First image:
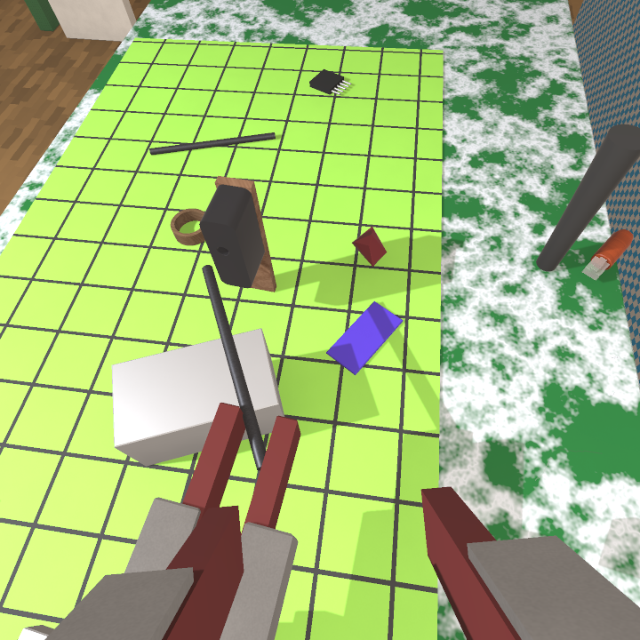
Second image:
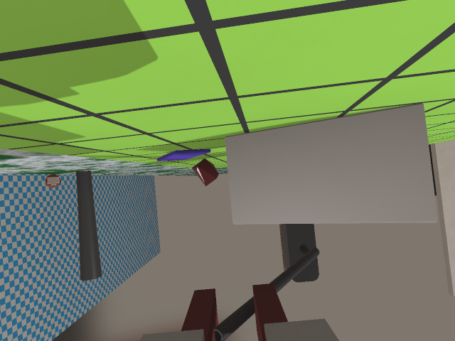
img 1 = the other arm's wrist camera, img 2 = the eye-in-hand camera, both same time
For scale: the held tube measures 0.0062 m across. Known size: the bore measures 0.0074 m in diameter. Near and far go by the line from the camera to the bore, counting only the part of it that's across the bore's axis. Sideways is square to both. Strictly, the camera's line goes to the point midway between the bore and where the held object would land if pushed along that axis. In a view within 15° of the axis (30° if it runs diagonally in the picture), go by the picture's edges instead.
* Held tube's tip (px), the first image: (207, 268)
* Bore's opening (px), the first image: (223, 251)
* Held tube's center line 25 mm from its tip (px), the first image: (216, 301)
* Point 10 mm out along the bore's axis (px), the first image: (217, 264)
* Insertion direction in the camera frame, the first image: [0.24, -0.84, 0.48]
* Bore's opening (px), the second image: (304, 248)
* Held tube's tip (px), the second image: (315, 251)
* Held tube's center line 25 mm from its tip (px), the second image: (303, 262)
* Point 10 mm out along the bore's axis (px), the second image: (307, 252)
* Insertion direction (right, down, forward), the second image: [0.02, 0.04, 1.00]
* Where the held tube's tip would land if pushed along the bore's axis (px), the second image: (310, 247)
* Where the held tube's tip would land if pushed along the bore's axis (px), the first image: (215, 250)
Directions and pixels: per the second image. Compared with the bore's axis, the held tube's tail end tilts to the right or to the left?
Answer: Left
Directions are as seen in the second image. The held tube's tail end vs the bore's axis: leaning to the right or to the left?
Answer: Left
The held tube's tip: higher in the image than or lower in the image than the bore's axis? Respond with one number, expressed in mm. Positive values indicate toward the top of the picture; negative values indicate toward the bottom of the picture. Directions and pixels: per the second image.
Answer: 1.0
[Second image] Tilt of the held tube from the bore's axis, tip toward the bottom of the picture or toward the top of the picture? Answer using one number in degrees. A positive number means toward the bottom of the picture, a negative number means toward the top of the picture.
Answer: -5
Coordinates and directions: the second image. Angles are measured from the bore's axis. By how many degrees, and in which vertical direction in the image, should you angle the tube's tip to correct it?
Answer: 5° down
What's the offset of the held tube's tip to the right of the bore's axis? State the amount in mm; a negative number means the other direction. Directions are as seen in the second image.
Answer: 4.9
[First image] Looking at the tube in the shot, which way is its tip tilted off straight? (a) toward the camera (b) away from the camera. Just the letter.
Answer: b
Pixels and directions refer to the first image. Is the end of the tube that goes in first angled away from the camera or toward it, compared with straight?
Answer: away
